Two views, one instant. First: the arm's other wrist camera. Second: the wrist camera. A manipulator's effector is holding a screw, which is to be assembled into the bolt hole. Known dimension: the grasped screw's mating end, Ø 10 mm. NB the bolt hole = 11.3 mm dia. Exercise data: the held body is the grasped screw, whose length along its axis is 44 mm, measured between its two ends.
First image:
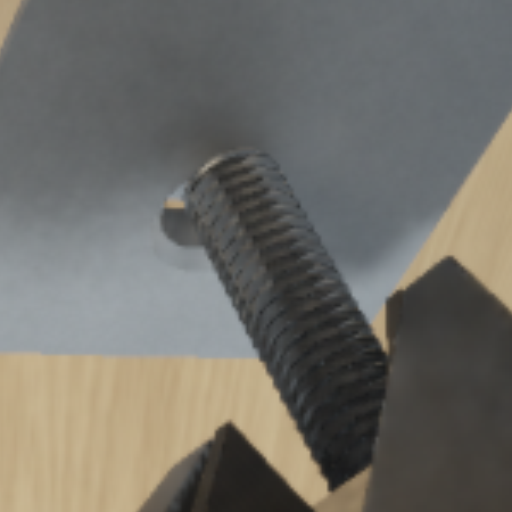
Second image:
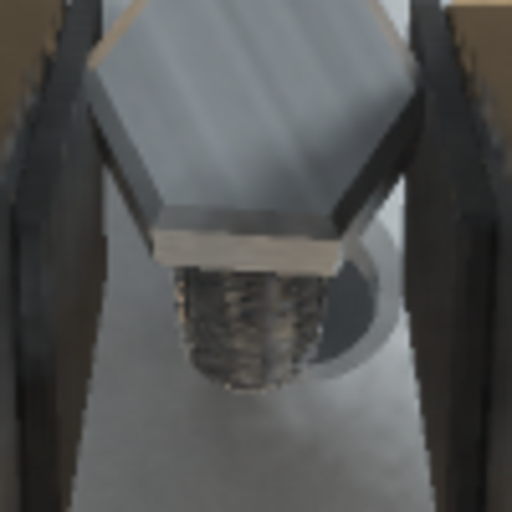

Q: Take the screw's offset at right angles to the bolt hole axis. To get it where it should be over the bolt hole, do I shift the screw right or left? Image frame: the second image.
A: right
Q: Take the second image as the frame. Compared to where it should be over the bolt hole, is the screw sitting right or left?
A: left
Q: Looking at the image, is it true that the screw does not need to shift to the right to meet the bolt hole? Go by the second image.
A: No
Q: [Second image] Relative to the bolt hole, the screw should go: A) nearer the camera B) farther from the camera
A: B
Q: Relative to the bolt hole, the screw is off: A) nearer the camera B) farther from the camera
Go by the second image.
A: A
